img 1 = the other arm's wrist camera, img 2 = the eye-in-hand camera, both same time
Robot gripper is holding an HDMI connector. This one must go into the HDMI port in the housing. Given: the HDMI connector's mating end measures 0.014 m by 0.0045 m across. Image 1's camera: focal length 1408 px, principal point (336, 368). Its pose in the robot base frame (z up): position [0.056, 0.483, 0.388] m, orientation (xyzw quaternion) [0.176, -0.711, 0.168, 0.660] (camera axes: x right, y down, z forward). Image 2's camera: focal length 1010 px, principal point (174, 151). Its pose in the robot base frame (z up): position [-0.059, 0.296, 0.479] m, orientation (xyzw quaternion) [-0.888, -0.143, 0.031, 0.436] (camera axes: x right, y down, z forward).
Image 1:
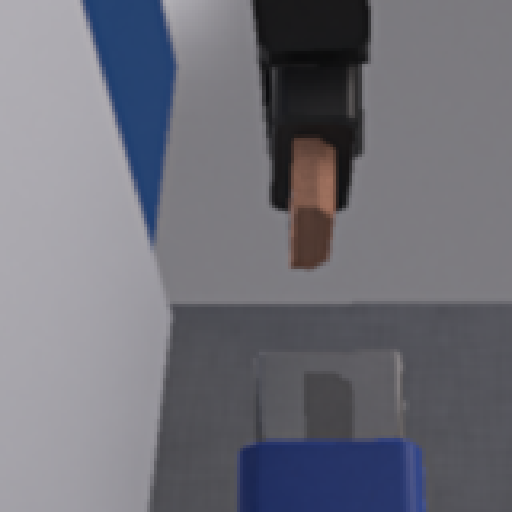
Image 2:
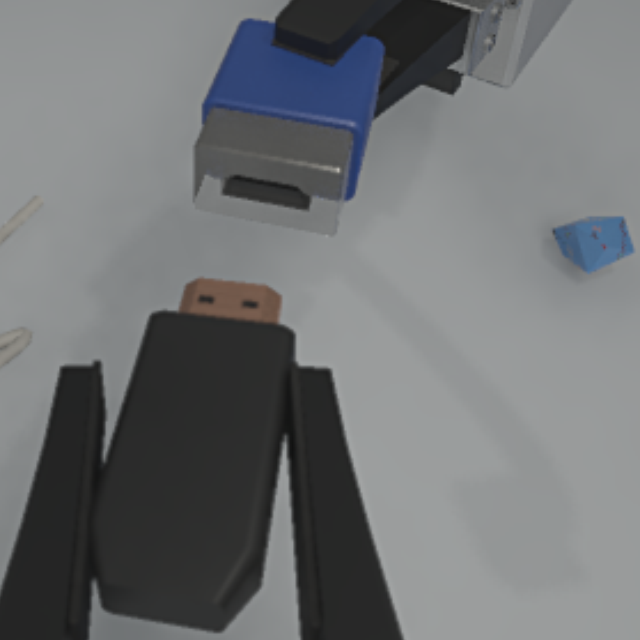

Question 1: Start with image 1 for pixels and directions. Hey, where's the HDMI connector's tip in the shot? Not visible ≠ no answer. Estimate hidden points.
(311, 240)
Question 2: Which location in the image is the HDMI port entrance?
(329, 405)
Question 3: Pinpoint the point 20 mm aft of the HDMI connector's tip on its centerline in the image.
(312, 88)
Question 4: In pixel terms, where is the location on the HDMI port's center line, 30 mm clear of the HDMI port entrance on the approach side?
(325, 168)
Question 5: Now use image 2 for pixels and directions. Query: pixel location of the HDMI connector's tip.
(233, 291)
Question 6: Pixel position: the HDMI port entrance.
(265, 191)
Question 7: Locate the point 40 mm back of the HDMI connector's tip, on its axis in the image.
(175, 544)
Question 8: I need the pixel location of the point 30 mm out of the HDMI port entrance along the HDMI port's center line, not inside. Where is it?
(217, 334)
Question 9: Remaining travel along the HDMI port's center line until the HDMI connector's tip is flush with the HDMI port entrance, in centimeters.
2.0 cm
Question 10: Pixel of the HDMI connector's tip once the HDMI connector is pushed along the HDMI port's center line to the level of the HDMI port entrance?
(264, 199)
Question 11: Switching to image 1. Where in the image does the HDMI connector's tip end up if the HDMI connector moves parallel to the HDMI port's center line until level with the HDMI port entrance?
(313, 405)
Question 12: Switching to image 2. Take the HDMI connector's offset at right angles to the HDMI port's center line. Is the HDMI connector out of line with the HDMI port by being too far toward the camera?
No
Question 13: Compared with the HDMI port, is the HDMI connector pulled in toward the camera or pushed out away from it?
Pushed out
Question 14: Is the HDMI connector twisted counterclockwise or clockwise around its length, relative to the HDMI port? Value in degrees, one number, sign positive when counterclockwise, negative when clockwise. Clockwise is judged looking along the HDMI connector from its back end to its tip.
3
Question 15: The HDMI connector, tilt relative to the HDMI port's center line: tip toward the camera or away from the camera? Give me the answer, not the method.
Away
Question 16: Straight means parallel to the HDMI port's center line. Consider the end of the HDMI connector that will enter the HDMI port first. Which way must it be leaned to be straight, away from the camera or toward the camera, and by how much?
Toward the camera, 2°
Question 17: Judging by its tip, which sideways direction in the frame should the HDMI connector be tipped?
Right
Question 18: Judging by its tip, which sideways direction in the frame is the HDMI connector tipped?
Left
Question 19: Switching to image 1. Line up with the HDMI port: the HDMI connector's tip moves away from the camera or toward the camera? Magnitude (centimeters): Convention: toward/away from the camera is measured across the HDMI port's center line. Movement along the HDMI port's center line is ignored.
0.0 cm
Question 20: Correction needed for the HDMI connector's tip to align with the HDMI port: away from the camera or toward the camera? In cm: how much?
0.0 cm
